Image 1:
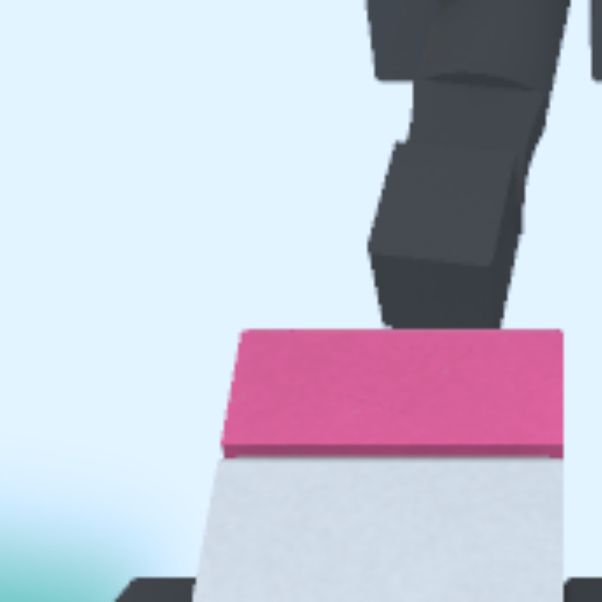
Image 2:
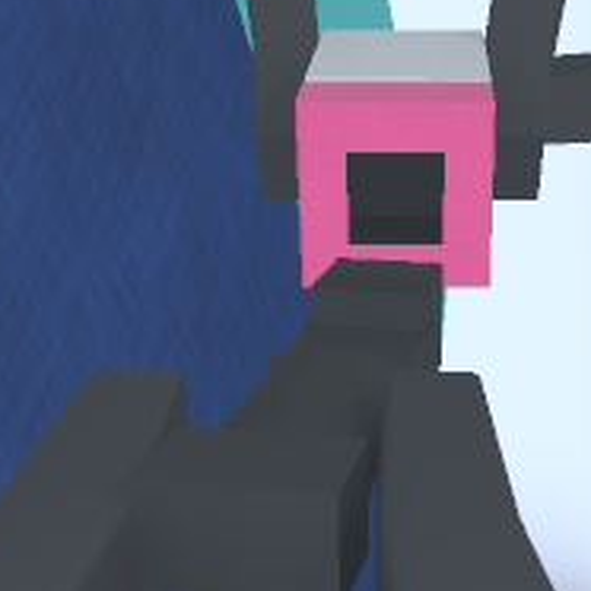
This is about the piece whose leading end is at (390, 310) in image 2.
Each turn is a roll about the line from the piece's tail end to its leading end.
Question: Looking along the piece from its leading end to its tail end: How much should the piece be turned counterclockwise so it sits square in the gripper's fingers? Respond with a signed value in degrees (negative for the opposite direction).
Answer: -0.6
